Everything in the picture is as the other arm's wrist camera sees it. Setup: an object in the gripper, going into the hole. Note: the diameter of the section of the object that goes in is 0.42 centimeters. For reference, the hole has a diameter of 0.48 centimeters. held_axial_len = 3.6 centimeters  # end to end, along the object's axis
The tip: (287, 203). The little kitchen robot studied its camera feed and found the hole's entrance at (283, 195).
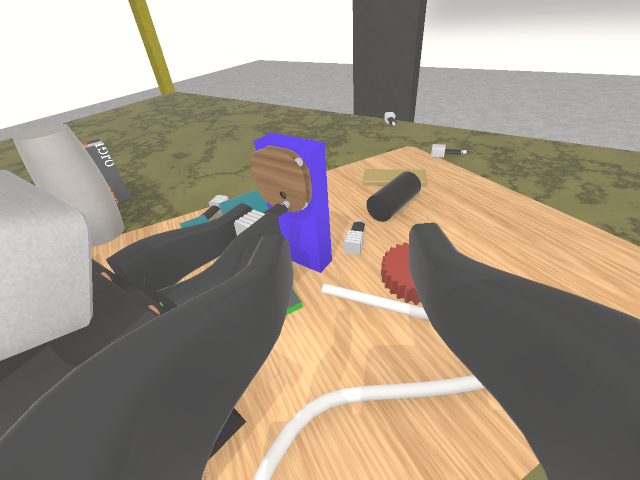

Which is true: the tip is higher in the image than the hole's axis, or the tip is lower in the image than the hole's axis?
lower
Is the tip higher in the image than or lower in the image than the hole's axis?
lower
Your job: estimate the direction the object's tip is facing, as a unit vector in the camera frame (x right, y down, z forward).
[0.57, -0.50, 0.65]
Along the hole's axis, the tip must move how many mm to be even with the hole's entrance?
2 mm
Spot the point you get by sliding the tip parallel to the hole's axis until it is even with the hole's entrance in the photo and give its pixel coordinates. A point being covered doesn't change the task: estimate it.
(289, 202)
